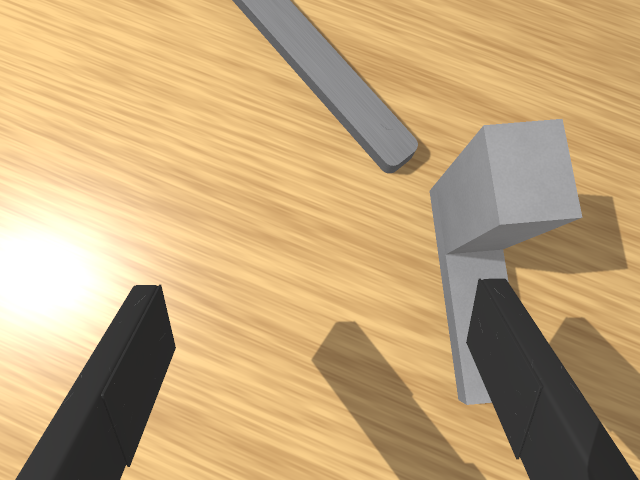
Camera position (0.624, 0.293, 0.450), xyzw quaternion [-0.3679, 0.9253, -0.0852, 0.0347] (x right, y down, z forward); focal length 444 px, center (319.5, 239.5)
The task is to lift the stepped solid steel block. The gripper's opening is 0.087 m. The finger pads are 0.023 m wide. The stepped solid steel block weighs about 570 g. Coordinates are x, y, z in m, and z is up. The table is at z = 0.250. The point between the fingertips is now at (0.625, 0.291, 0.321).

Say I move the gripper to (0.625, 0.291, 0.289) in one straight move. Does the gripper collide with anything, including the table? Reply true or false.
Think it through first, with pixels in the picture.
Path of the gripper's tip: (320, 314) to (320, 316)
Height above the table: 0.071 m to 0.039 m
Nothing is in the way.
Answer: false

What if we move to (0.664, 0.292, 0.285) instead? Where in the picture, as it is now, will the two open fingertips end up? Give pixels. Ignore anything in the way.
(128, 250) and (359, 245)

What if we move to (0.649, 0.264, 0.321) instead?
(182, 196) and (470, 191)

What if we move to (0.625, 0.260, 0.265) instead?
(267, 264) and (475, 260)
